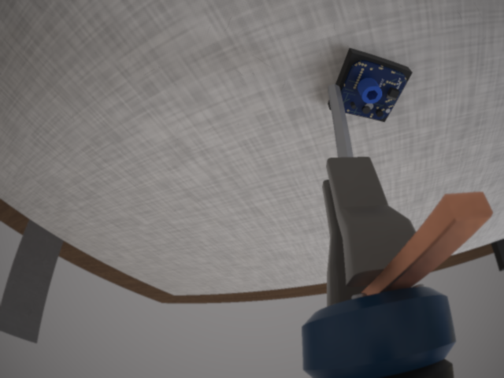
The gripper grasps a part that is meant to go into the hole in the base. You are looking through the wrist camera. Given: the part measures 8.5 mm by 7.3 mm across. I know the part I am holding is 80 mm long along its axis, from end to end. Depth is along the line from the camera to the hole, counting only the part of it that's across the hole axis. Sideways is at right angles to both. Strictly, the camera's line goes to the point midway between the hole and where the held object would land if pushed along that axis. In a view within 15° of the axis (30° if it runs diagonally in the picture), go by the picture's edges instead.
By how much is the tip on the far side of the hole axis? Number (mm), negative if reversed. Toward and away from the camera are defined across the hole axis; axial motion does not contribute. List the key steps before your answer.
Tip at x=333, y=88, hole at x=372, y=95
Gap along the axis ≈ 2.1 mm
Pushed straight in, it lands at x=332, y=86
Its miss has a component of 23.3 px nearer to the camera
Scale that way ≈ 1.18 px/mm
Offset = 23.3 / 1.18 = 19.7 mm
So: -19.7

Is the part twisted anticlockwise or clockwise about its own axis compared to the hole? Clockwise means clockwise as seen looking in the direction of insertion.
Anticlockwise

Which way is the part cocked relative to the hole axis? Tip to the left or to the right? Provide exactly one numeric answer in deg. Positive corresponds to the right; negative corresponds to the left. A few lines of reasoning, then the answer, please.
Tip at x=333, y=88
50 mm back along its center line: x=343, y=145
If it were straight, that would be at x=351, y=139
The difference has a component of 9.4 px to the left
At about 1.83 px/mm, that's 9.4 / 1.83 = 5.1 mm
Its tail end leans asin(5.1 / 50) = 6° that way, so its tip points to the right
So: 6

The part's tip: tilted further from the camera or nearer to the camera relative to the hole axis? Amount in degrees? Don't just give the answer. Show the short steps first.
Tip at x=333, y=88
50 mm back along its center line: x=343, y=145
If it were straight, that would be at x=351, y=139
The difference has a component of 2.8 px further from the camera
At about 1.32 px/mm, that's 2.8 / 1.32 = 2.1 mm
Its tail end leans asin(2.1 / 50) = 2° that way, so its tip points nearer to the camera
So: Nearer, 2 degrees
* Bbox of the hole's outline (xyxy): [366, 90, 377, 100]
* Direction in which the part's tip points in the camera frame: [0.09, -0.85, 0.51]
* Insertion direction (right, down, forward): [0.03, -0.80, 0.59]
